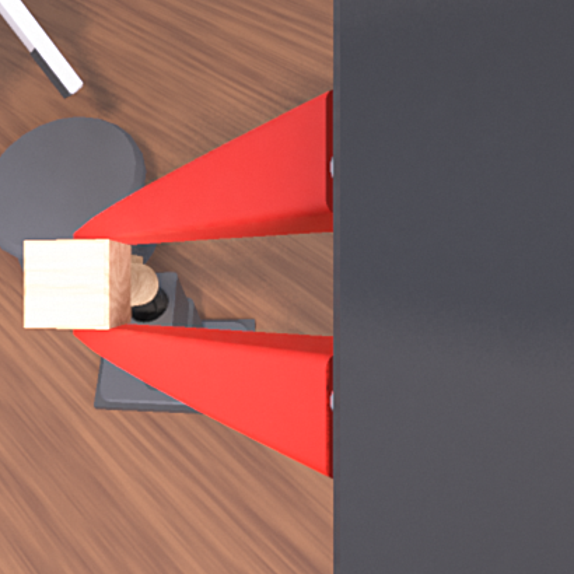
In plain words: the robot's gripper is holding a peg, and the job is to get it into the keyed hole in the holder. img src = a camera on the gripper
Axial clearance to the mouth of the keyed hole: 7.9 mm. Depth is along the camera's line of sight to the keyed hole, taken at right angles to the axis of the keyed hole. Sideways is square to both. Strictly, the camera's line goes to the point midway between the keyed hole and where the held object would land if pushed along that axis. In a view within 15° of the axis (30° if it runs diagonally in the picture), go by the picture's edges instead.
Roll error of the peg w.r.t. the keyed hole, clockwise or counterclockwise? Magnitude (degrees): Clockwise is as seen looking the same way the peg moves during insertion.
0°
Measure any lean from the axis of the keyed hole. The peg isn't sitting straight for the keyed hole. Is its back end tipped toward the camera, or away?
Toward
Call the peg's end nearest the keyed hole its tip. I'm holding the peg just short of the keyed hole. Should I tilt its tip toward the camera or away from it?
Toward the camera.
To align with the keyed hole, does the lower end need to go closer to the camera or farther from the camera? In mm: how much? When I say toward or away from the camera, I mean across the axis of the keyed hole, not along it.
closer, 4.1 mm
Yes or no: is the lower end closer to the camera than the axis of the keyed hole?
no
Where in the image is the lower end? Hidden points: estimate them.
(138, 284)
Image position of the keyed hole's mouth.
(146, 302)
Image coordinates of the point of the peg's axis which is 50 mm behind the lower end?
(107, 284)
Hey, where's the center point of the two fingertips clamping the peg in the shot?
(83, 284)
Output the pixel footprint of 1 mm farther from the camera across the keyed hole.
2.2
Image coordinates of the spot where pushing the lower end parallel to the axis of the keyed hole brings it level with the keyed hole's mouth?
(143, 293)
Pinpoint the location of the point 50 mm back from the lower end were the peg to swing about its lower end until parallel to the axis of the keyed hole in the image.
(99, 210)
